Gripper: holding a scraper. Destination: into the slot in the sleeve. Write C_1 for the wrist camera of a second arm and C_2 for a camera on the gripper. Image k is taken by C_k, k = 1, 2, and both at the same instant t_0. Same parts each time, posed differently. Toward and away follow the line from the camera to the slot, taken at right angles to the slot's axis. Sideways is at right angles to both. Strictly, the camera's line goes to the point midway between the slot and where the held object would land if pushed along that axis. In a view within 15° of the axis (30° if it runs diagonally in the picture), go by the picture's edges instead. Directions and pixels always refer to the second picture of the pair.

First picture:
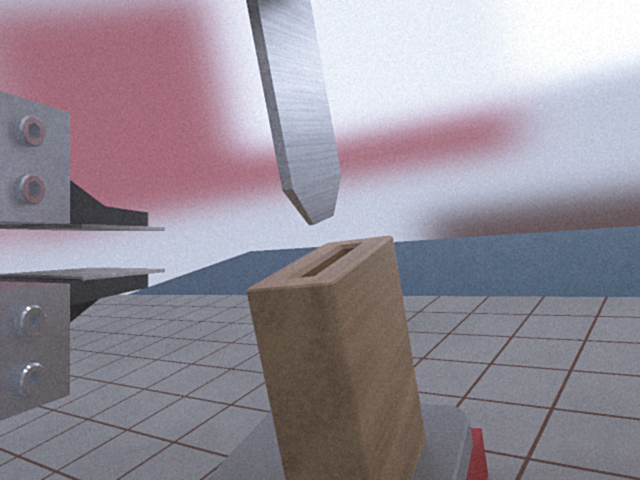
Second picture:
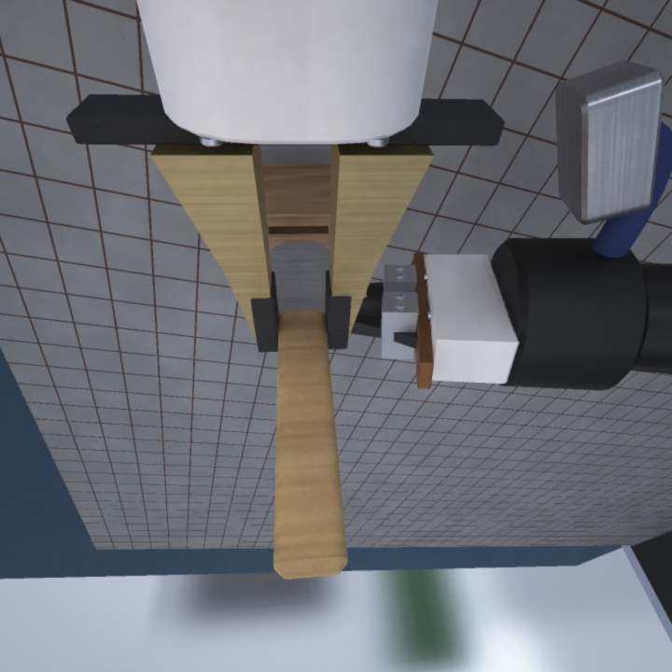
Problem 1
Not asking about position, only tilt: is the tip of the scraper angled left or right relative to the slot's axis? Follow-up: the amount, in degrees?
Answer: 0°
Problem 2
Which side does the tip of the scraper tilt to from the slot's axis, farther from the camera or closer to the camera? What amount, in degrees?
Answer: 0°
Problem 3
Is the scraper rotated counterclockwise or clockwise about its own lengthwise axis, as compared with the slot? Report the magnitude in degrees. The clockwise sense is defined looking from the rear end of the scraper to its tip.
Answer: 0°
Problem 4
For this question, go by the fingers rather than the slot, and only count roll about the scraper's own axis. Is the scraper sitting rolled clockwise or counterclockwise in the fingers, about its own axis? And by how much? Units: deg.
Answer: 0°
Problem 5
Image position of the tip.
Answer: x=299, y=241
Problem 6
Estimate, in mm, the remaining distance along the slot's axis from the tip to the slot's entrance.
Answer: 8 mm

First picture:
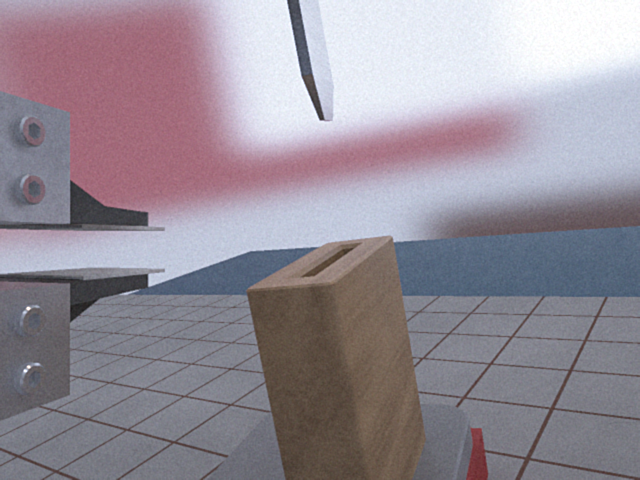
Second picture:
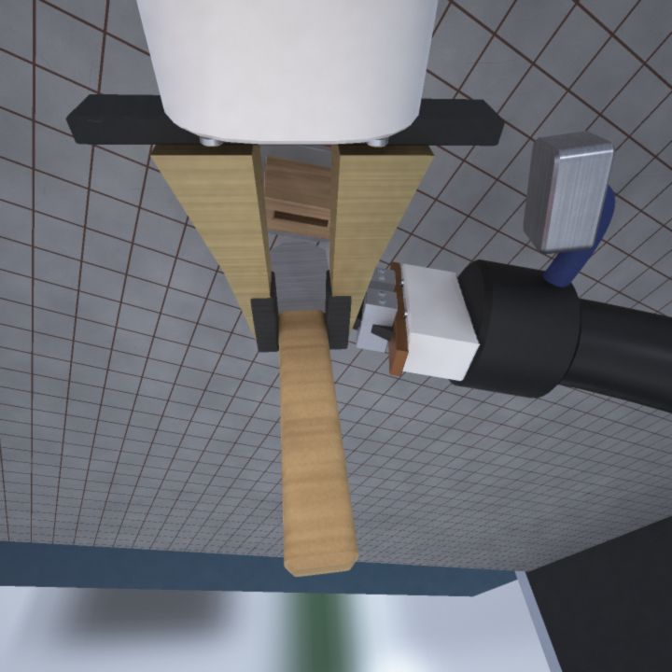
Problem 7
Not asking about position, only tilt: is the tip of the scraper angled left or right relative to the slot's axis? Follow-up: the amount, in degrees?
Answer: 2° left
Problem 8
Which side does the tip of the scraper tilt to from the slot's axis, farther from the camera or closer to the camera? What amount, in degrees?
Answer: 0°
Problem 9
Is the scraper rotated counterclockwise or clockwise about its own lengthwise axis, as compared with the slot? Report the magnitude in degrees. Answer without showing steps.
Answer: 12° counterclockwise
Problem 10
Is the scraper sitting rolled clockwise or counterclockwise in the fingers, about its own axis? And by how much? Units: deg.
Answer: 0°
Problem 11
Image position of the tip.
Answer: x=295, y=243
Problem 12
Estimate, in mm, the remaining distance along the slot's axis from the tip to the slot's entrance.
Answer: 28 mm

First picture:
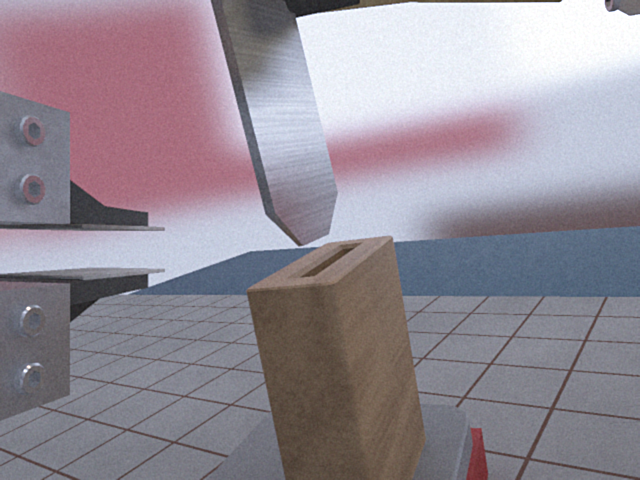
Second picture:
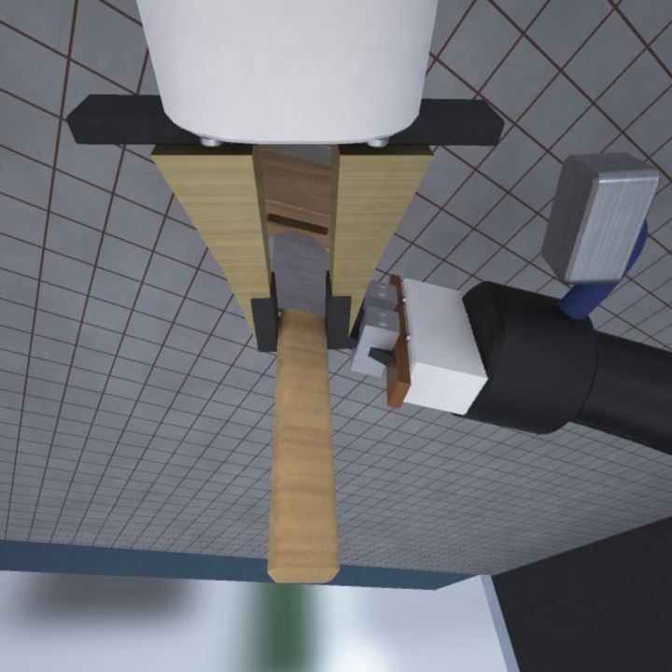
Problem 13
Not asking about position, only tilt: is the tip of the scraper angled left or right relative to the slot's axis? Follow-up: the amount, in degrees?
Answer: 1° right
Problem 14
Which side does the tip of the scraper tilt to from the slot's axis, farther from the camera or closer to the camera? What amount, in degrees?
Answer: 4° closer
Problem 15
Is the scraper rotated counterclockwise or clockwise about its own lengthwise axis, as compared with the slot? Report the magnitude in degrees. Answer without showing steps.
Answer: 6° clockwise
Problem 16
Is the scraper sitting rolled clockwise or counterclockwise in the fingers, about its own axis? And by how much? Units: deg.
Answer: 22° clockwise
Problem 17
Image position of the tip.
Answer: x=302, y=235
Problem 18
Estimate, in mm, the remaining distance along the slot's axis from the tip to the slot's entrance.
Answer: 5 mm

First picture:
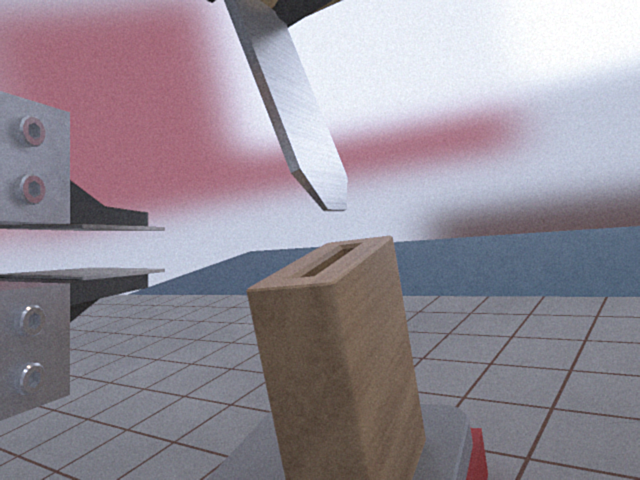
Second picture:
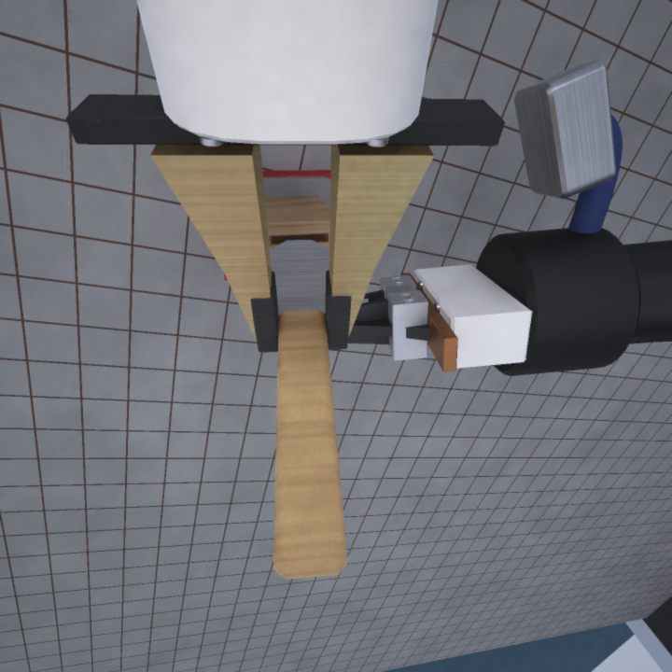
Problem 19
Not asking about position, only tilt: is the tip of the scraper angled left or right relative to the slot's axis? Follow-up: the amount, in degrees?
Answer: 14° right
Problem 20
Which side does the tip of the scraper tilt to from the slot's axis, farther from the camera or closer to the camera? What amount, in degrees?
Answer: 10° closer
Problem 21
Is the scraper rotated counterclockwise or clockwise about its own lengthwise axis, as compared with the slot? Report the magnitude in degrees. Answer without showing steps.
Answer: 2° counterclockwise
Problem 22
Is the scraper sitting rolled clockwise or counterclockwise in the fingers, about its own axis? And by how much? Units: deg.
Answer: 0°
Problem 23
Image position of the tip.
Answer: x=299, y=241
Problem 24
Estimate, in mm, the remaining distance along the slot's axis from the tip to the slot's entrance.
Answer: 10 mm

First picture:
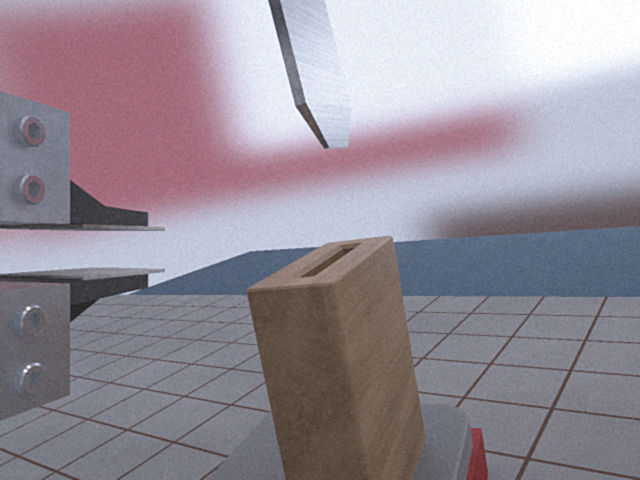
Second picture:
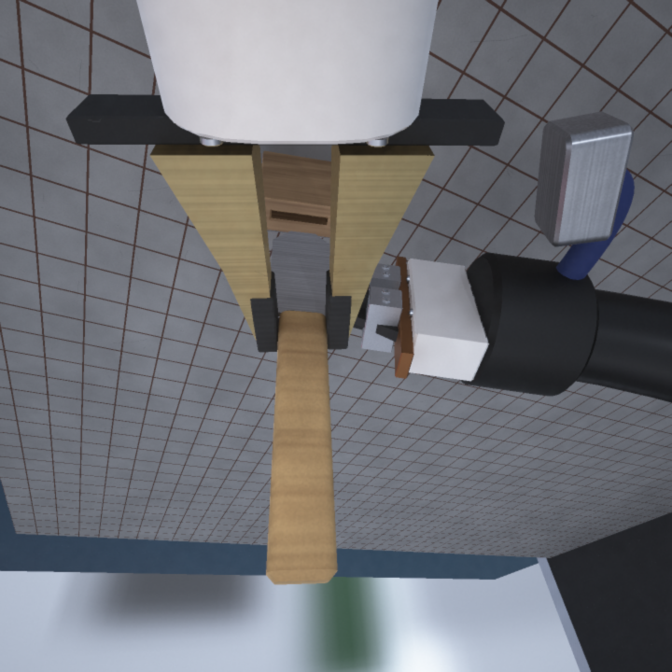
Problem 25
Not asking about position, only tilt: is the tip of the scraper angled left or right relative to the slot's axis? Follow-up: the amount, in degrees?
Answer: 2° right
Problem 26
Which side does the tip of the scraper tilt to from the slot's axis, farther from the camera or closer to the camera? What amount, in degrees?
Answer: 5° closer
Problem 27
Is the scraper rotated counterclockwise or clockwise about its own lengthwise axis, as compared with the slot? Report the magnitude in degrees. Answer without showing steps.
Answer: 1° counterclockwise
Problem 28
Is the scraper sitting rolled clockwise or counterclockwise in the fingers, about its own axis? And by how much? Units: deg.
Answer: 8° clockwise
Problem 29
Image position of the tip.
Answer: x=302, y=233
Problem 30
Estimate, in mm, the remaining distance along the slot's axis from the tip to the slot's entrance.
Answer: 22 mm
